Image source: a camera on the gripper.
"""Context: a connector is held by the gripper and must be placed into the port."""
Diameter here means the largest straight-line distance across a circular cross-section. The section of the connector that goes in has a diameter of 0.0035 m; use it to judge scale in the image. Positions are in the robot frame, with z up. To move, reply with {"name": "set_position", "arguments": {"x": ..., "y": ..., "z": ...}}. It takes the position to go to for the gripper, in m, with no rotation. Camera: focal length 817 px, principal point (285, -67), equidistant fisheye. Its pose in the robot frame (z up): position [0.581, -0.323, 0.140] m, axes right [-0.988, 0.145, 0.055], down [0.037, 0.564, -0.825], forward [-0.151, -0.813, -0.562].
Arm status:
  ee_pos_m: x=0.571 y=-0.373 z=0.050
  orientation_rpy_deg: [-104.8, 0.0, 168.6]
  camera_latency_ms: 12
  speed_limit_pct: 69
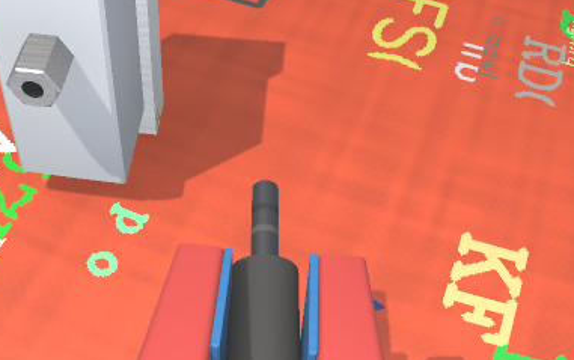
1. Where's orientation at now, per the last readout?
[-104.8, 0.0, 168.6]
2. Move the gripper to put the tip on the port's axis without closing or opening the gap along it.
{"name": "set_position", "arguments": {"x": 0.610, "y": -0.381, "z": 0.042}}
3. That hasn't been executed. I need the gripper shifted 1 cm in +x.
{"name": "set_position", "arguments": {"x": 0.581, "y": -0.373, "z": 0.050}}
